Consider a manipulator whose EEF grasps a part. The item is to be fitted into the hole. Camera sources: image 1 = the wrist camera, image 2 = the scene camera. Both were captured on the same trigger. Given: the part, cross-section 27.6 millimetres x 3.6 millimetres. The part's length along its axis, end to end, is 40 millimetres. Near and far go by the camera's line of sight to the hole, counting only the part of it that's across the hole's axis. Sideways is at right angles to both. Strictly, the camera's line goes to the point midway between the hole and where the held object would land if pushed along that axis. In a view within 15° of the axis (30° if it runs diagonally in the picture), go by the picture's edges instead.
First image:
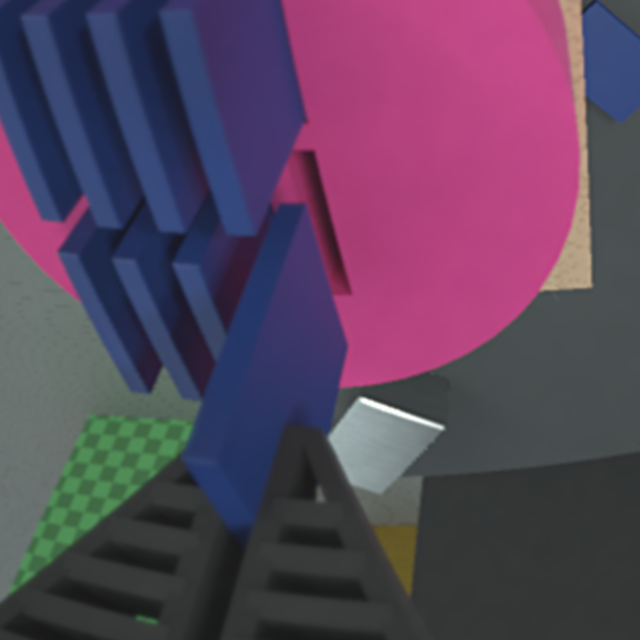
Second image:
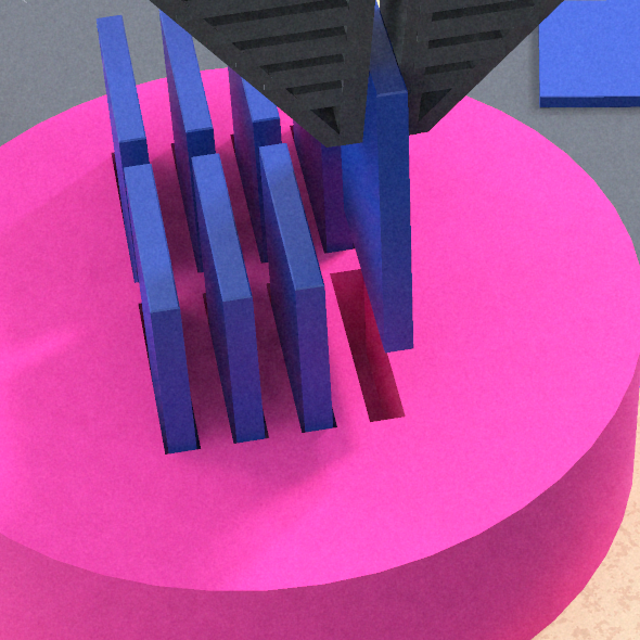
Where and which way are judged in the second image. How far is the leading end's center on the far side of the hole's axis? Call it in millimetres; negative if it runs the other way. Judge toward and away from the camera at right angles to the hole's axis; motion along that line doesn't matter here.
0.3
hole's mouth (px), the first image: (319, 228)
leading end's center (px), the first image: (316, 278)
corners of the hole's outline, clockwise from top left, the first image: (283, 149), (314, 149), (353, 295), (325, 295)
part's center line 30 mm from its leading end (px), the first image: (264, 458)
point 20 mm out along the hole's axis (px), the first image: (288, 325)
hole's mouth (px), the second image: (366, 342)
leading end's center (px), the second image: (377, 278)
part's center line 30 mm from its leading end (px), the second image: (370, 89)
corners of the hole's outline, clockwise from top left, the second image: (329, 273), (362, 268), (405, 416), (369, 422)
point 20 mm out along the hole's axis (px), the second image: (361, 226)
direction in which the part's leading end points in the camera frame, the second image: [0.08, 0.71, 0.70]
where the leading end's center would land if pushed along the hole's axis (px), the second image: (380, 340)
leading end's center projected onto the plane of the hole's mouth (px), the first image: (331, 228)
